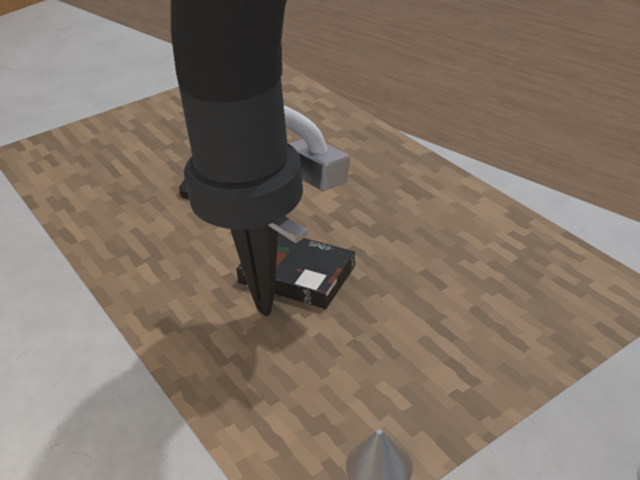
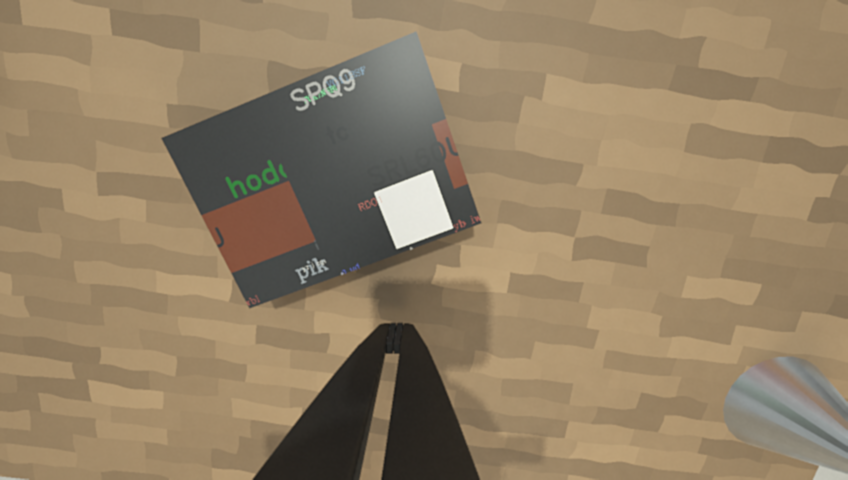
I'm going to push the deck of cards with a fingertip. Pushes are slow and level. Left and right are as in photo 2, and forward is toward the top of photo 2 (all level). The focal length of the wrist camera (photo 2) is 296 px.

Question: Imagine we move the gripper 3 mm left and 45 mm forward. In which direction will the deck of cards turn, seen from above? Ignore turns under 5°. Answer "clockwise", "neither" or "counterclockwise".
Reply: counterclockwise

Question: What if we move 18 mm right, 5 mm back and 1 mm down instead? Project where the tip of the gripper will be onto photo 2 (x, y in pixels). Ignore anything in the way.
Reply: (442, 337)
